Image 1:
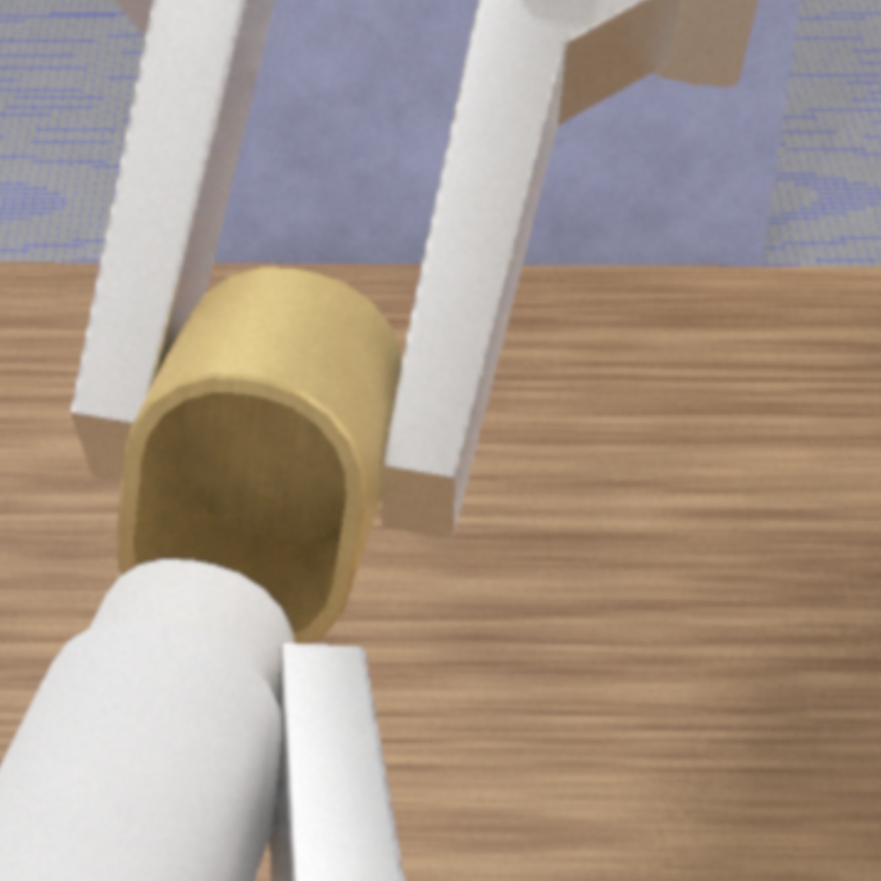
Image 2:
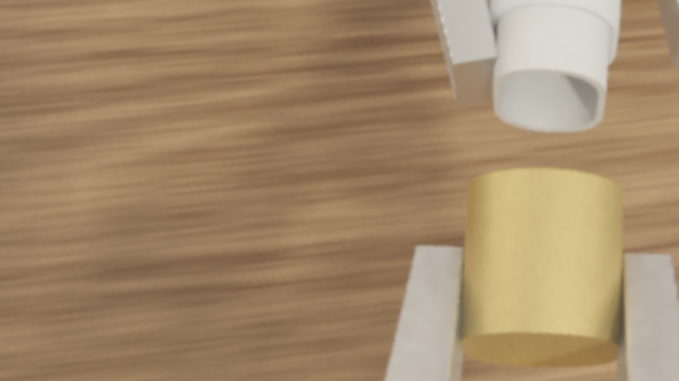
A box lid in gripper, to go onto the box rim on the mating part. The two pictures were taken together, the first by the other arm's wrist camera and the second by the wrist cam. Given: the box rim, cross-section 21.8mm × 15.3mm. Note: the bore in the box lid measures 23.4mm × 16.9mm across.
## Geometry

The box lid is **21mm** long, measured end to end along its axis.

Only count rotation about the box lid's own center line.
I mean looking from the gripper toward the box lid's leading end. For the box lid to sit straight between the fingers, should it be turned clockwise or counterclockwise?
Clockwise

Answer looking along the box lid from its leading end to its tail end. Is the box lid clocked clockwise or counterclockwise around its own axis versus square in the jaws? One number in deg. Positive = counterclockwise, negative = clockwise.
-2

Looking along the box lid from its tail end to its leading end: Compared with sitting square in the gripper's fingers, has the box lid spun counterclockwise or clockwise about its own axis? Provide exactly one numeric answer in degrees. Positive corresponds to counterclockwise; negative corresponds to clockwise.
2

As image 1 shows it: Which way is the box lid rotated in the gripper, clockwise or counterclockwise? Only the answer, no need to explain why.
Clockwise
